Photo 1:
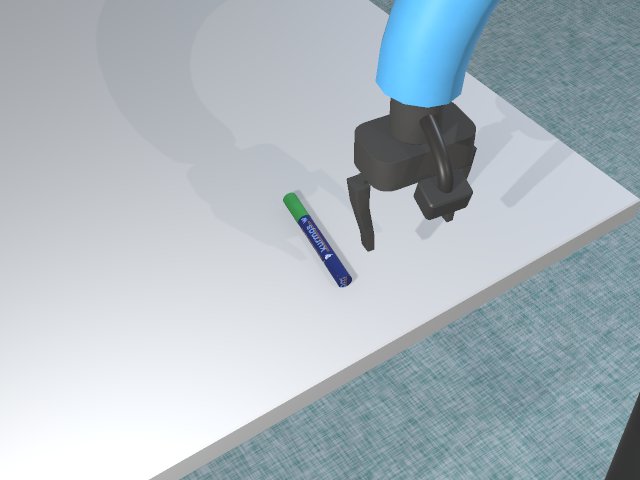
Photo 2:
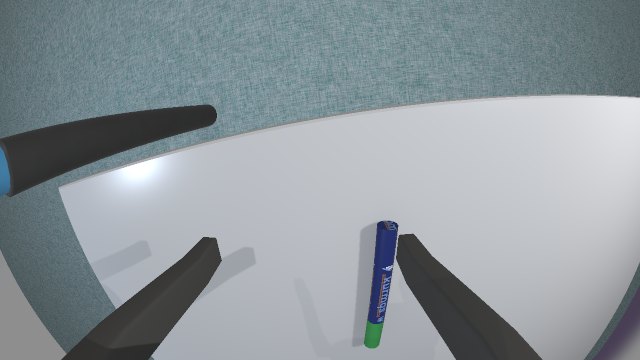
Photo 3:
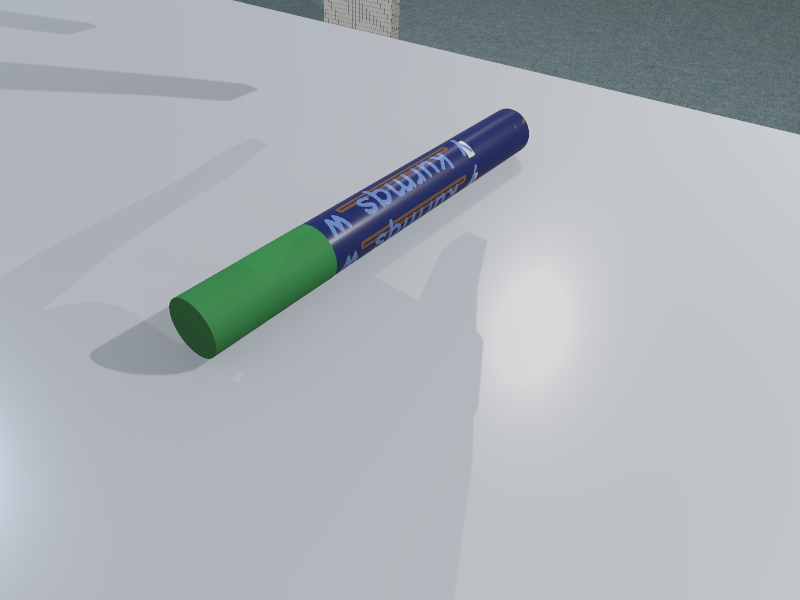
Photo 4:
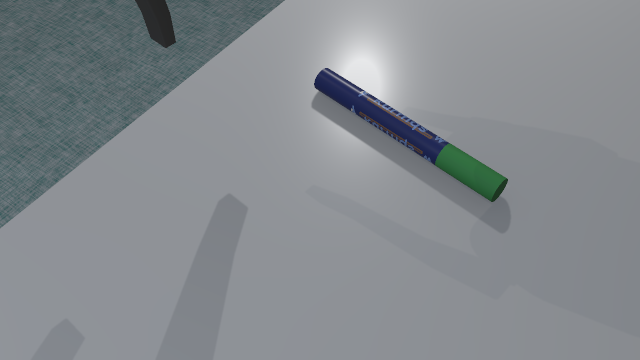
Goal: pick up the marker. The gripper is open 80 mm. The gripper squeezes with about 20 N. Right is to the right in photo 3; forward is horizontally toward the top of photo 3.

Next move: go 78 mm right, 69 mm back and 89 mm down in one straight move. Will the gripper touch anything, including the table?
Yes
